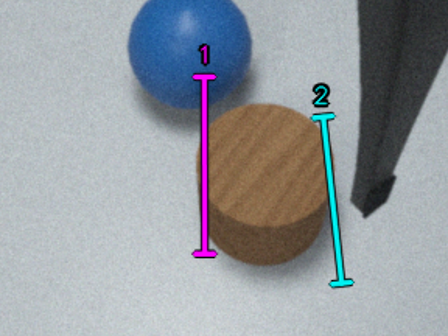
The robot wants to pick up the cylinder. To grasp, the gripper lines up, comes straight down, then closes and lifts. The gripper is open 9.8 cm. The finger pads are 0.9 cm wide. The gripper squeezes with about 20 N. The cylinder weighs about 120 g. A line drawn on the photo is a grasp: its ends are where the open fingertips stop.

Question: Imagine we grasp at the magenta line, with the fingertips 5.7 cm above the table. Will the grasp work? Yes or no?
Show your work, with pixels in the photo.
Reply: Open fingertips: (204, 253) and (204, 76)
Way in: clear.
Between the pads: nothing. They close 0.7 cm short of it.
Answer: No
